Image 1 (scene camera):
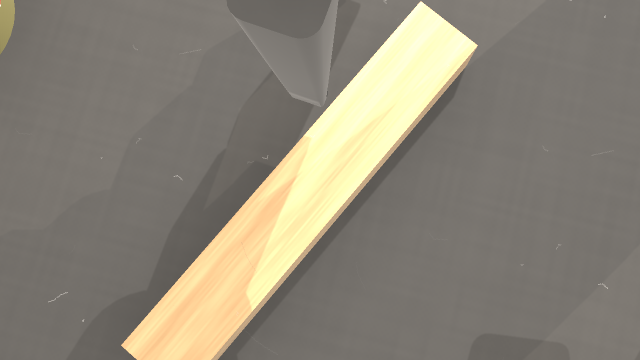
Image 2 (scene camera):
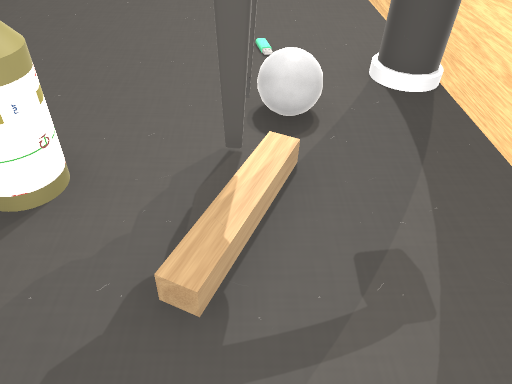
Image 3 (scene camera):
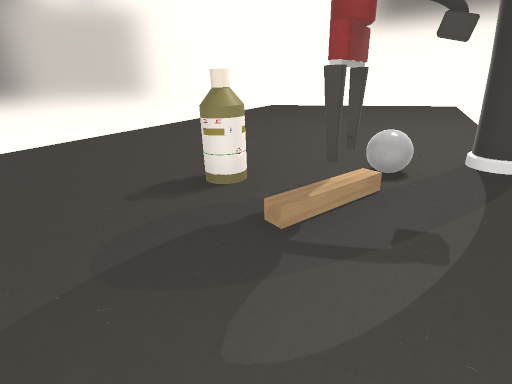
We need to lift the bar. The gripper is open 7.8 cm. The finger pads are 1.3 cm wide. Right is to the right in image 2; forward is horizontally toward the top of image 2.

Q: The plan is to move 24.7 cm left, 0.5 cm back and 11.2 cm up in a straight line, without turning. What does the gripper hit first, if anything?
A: The bottle
